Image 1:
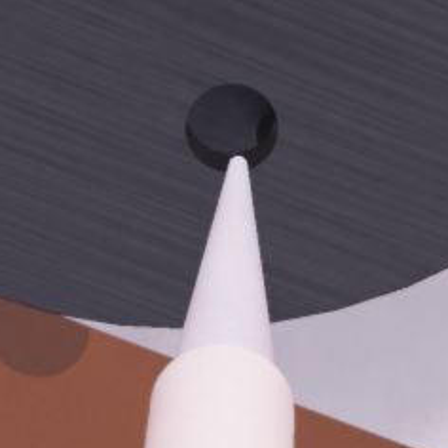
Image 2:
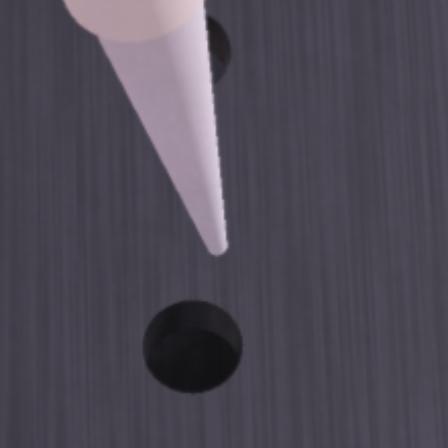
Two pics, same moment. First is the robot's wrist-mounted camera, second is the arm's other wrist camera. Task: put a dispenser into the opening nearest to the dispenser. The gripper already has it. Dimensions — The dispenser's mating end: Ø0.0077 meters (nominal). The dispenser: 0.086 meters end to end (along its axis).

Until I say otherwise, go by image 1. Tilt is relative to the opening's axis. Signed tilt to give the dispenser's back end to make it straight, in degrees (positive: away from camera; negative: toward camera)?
-6°

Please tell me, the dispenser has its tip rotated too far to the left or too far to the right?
Too far to the right.

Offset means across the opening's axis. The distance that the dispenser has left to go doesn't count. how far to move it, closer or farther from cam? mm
farther, 2 mm

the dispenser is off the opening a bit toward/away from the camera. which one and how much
toward, 2 mm

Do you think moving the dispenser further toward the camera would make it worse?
Yes
